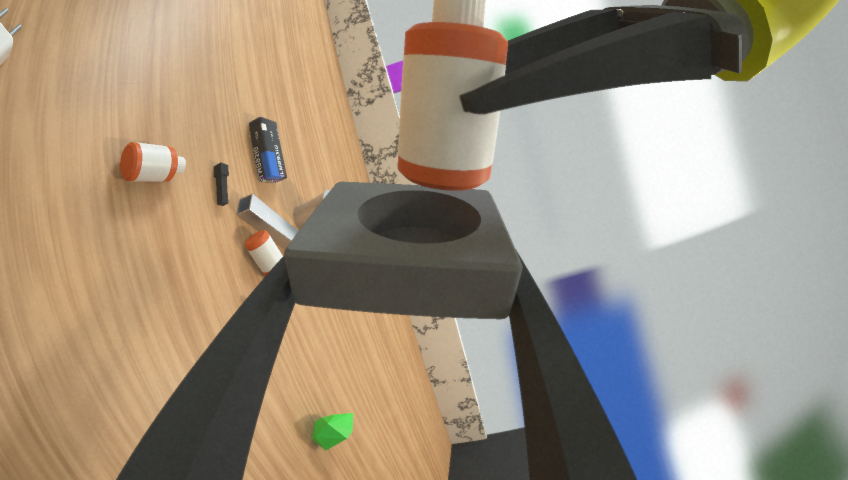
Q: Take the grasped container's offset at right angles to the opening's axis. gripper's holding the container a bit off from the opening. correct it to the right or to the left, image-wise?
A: to the left

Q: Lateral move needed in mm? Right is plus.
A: -6.2 mm

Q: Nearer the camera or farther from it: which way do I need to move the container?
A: Nearer the camera.

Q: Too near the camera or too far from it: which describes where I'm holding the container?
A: Too far from it.
